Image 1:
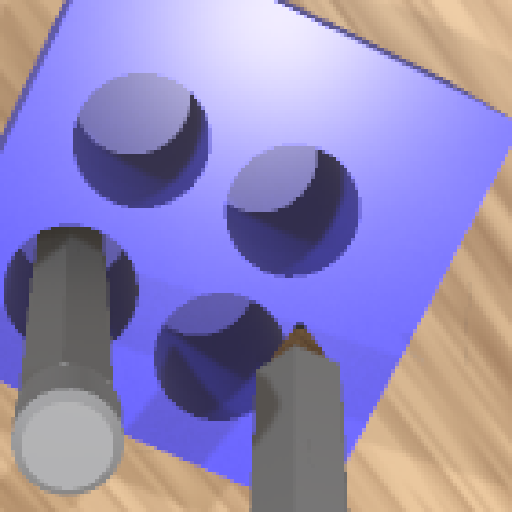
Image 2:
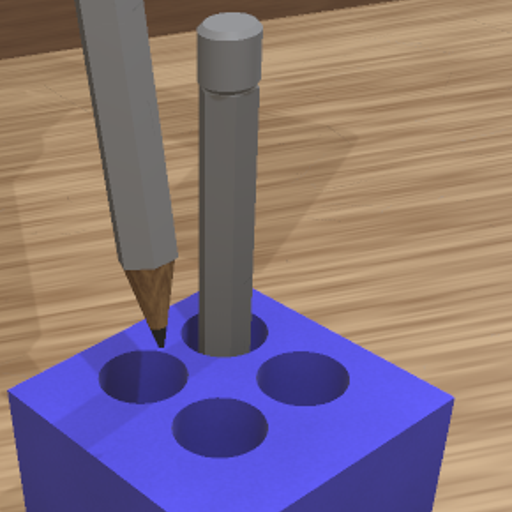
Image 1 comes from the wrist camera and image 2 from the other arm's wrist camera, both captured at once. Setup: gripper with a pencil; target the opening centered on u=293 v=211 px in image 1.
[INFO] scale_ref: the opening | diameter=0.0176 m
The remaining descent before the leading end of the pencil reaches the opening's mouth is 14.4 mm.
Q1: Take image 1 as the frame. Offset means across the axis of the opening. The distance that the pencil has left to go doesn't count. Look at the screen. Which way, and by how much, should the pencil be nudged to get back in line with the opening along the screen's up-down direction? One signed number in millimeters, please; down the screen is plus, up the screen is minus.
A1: -12 mm
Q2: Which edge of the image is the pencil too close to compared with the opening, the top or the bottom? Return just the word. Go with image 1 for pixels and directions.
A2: bottom
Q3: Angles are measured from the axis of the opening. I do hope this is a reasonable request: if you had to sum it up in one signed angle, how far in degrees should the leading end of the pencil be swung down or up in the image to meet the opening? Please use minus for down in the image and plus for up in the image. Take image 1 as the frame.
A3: -10.0°
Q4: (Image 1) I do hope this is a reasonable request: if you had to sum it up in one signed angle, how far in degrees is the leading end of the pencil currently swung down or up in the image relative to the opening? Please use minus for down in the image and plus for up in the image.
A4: +10.0°
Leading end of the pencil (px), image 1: x=299, y=326
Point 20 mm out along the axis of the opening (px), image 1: x=313, y=244
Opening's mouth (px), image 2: x=219, y=426
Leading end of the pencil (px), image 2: x=161, y=346
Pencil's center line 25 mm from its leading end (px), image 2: x=140, y=209
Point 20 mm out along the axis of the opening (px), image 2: x=221, y=335
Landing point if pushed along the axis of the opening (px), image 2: x=163, y=410
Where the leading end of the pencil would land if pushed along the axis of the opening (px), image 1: x=286, y=297
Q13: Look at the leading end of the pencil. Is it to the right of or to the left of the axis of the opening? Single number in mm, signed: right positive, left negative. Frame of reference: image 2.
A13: -10
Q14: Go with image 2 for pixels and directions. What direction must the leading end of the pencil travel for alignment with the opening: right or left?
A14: Right
